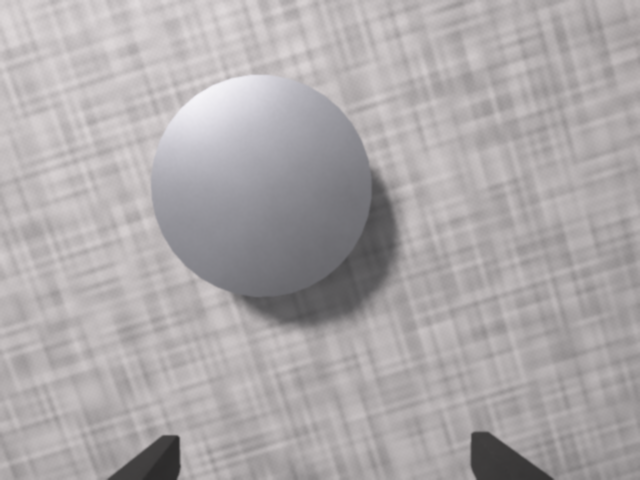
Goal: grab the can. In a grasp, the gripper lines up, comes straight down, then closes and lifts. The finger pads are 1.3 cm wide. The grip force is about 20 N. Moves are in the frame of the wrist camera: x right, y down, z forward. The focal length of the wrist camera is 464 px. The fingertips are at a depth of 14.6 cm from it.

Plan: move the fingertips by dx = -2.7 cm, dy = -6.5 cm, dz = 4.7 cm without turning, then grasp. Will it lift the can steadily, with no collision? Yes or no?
Yes

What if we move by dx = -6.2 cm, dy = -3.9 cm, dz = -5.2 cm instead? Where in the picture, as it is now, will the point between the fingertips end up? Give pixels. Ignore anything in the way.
(23, 372)

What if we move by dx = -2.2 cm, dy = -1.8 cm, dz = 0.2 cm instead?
(256, 391)

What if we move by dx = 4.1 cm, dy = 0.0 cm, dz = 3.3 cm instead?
(430, 412)

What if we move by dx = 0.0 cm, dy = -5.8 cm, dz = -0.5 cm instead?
(325, 266)

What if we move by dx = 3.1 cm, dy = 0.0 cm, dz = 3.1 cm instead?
(407, 413)

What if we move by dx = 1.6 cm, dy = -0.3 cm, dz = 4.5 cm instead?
(363, 393)
